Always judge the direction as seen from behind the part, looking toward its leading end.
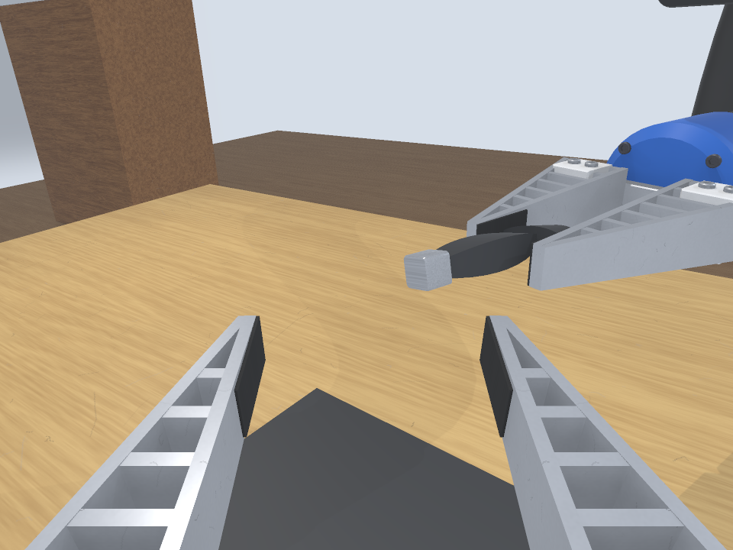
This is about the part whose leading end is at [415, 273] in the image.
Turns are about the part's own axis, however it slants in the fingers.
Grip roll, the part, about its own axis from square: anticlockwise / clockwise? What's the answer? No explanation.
Clockwise

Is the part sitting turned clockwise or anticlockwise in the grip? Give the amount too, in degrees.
14° clockwise
